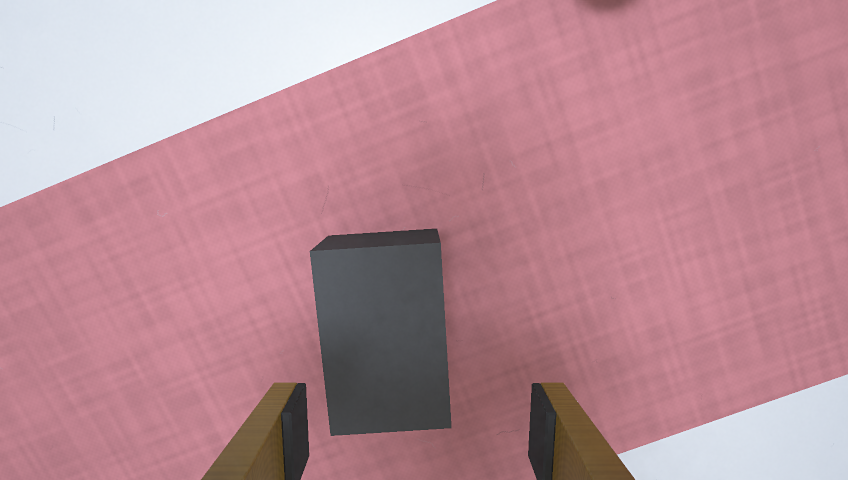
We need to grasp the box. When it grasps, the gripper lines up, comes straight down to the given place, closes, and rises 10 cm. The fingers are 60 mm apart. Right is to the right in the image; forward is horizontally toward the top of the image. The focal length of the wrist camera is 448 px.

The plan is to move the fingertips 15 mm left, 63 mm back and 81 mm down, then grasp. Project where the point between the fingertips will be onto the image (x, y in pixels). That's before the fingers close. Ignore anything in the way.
(387, 442)

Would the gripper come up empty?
Yes

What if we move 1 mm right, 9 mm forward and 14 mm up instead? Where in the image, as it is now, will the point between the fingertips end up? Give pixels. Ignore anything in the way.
(422, 417)

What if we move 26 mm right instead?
(513, 419)

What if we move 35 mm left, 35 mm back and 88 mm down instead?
(346, 380)
